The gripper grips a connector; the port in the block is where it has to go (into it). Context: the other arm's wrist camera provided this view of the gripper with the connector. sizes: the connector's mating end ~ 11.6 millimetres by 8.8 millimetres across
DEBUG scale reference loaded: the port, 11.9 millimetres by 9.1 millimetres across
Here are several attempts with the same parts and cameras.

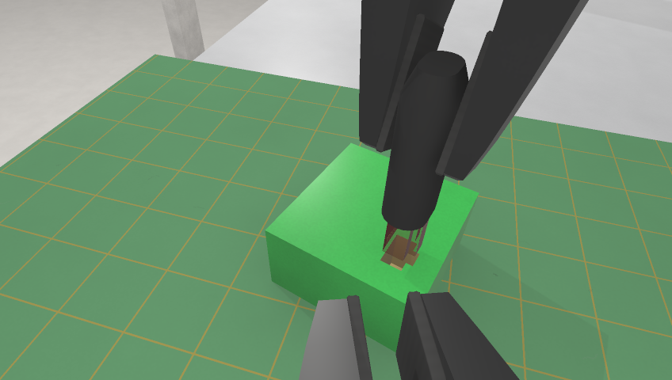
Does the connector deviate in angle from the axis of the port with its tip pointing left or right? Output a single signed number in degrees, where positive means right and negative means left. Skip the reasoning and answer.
0
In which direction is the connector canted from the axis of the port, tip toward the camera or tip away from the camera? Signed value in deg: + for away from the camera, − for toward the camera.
0
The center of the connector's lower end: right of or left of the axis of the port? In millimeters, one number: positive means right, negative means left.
0.0
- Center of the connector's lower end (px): (401, 243)
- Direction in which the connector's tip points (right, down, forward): [-0.03, 0.72, 0.69]
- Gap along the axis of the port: 4.2 mm

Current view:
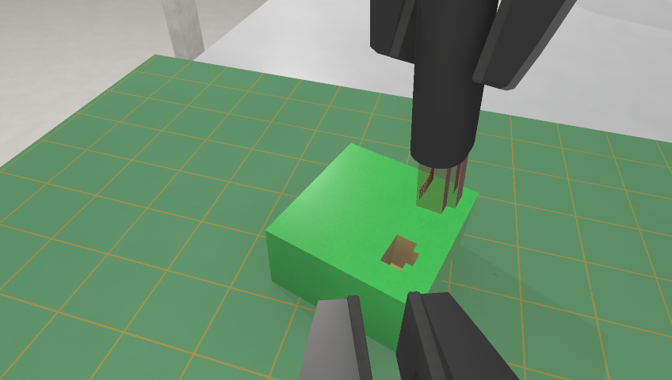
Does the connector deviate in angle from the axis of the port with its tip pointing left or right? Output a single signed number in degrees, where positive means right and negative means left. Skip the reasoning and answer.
+7
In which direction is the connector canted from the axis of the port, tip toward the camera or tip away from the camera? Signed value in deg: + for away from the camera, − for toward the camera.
-2
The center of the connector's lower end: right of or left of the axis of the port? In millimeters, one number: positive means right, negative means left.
+6.3
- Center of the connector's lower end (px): (437, 196)
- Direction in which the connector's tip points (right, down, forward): [0.08, 0.76, 0.64]
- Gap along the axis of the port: 26.5 mm

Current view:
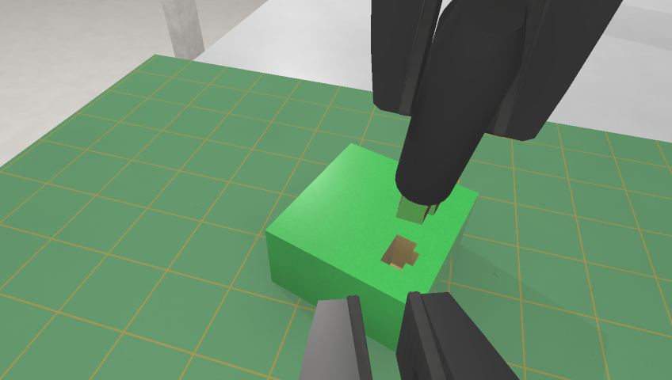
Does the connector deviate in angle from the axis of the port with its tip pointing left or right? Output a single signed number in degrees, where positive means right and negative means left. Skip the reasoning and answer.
-4
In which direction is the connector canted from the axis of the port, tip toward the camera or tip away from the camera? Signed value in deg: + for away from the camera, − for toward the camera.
+18
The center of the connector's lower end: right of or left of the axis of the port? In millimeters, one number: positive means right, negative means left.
+0.8
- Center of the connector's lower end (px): (413, 201)
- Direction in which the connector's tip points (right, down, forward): [-0.01, 0.47, 0.88]
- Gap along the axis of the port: 26.1 mm

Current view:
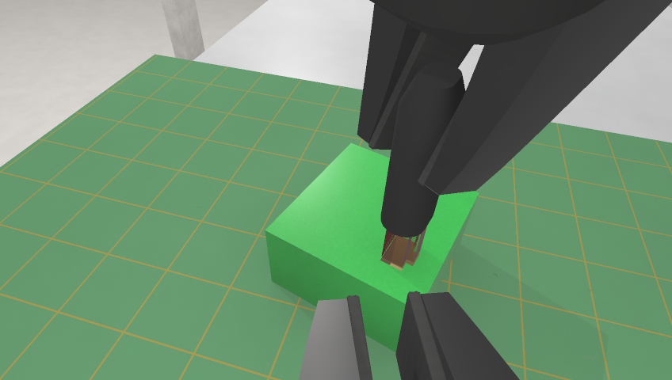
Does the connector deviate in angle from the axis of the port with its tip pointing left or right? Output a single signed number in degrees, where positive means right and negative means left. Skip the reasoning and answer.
0
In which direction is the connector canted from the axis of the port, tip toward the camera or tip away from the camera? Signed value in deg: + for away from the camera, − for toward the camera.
0
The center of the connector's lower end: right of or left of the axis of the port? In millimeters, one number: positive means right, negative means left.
0.0
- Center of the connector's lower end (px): (399, 249)
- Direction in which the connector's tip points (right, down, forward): [-0.03, 0.73, 0.69]
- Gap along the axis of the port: 1.5 mm

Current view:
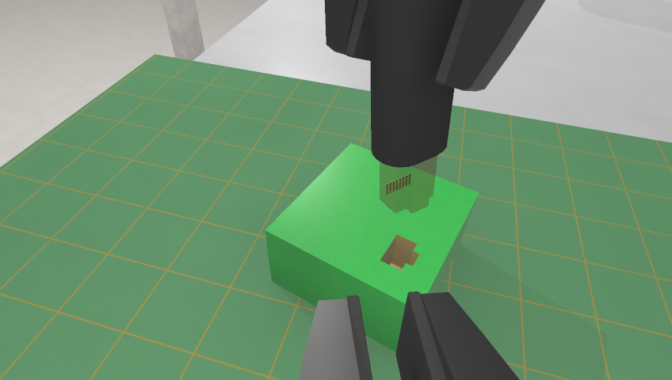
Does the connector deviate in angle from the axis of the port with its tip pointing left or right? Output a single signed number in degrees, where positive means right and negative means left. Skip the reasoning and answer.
+6
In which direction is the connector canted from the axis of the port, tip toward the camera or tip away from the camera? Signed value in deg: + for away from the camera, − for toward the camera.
-2
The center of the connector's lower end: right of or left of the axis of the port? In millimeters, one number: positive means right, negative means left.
-1.3
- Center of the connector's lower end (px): (406, 198)
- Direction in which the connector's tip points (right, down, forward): [0.06, 0.77, 0.64]
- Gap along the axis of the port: 26.9 mm

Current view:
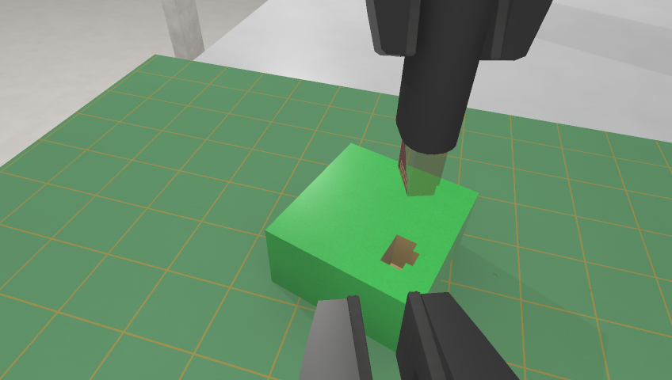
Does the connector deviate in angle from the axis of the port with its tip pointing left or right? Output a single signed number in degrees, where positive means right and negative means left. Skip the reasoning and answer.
+1
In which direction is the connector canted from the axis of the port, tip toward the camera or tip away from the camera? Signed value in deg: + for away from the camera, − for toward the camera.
0
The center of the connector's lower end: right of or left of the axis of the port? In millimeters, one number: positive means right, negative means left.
0.0
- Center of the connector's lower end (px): (415, 180)
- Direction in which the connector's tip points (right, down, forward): [-0.02, 0.73, 0.68]
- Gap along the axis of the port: 29.1 mm

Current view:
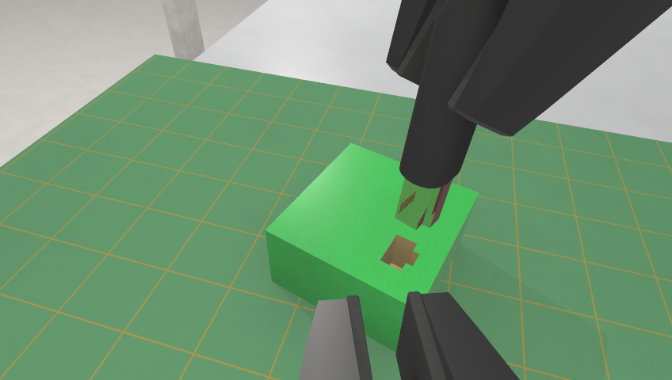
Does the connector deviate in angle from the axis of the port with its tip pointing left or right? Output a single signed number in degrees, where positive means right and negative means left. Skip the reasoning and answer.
-2
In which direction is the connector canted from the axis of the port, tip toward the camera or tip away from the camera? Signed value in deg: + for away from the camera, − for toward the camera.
-6
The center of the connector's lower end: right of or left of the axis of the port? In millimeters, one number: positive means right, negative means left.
+2.2
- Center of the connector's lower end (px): (416, 214)
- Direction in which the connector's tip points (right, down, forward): [-0.10, 0.78, 0.62]
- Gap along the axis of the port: 18.2 mm

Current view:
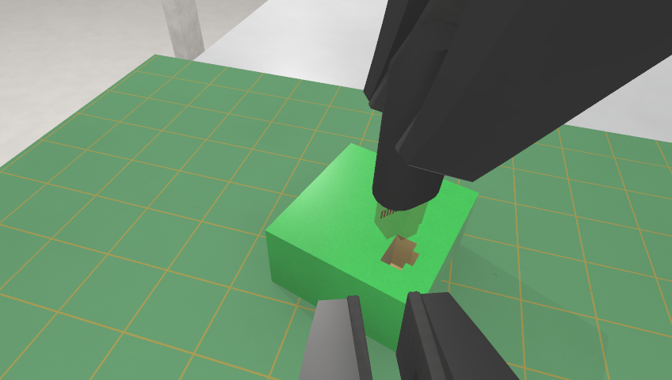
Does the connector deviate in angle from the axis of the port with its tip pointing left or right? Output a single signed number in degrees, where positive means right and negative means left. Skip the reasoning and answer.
-1
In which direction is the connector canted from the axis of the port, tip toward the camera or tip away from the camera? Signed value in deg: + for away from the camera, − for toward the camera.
+6
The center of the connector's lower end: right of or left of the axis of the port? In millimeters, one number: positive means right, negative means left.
-2.1
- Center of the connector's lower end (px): (397, 223)
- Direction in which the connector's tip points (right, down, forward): [-0.02, 0.64, 0.77]
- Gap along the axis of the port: 12.6 mm
